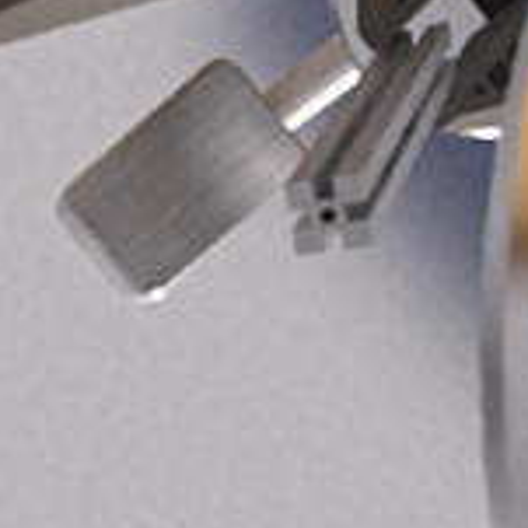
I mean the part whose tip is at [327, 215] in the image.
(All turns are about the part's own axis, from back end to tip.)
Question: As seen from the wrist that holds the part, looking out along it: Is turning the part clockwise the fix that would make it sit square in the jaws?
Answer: Yes
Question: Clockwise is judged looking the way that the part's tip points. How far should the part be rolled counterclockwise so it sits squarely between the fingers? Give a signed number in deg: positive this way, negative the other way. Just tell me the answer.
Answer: -29.6
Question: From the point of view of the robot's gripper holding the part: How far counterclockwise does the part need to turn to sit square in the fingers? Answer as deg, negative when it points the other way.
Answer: -29.6
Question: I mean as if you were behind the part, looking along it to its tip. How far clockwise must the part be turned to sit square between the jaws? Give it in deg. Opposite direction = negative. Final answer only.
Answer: 29.6
